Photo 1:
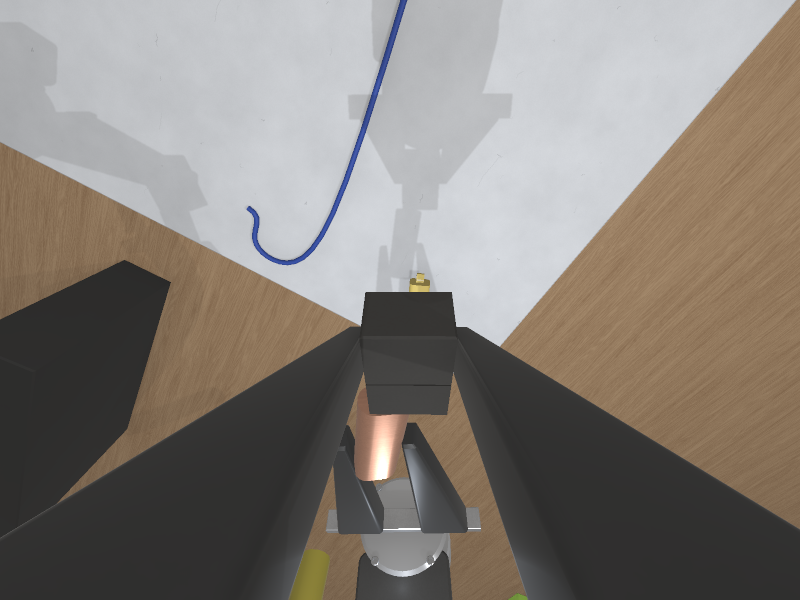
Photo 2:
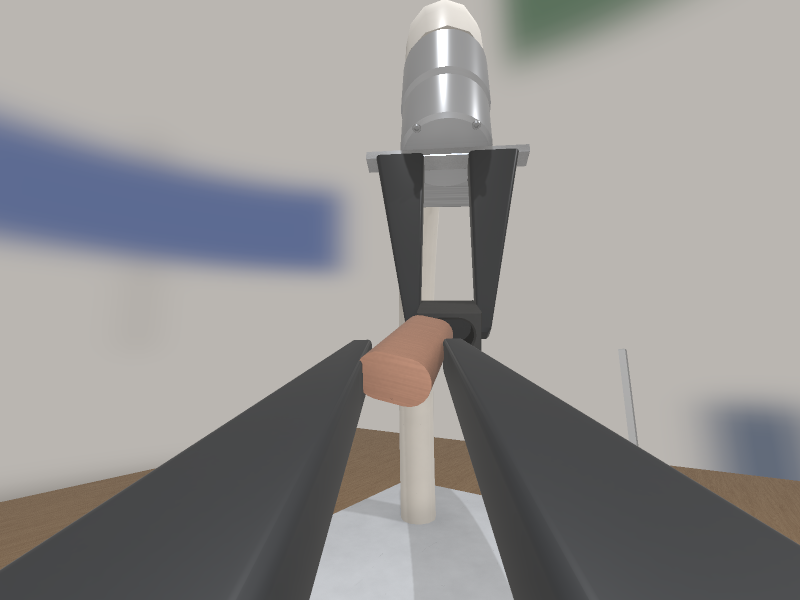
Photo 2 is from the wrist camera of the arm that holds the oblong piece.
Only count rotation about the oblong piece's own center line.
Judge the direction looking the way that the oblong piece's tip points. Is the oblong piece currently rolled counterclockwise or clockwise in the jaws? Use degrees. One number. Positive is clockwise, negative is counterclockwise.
+11
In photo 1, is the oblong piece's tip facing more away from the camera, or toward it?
Toward
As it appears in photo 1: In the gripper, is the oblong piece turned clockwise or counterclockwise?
Counterclockwise
